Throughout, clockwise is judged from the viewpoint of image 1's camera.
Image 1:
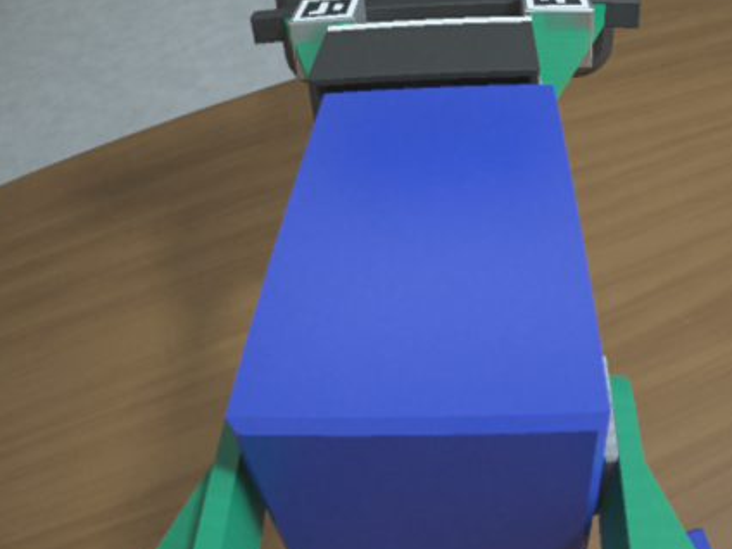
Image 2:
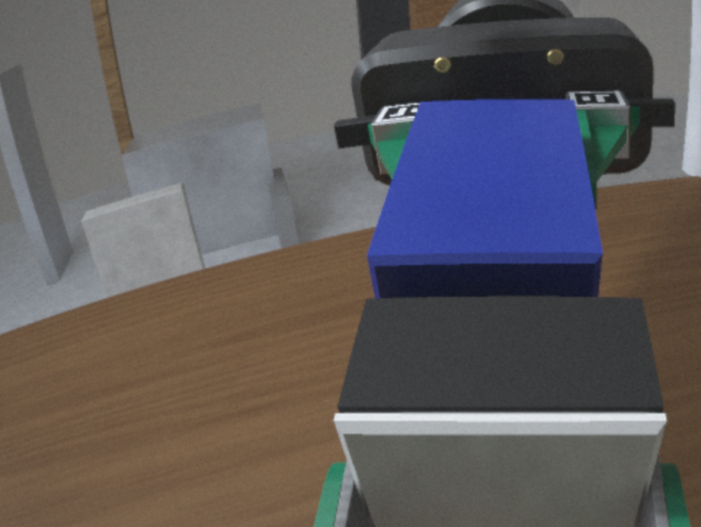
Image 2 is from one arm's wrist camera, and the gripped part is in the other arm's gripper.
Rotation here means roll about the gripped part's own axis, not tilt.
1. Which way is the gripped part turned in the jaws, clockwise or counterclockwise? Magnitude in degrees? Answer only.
Counterclockwise, 4°

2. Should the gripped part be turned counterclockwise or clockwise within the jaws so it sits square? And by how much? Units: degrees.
Clockwise, 4°
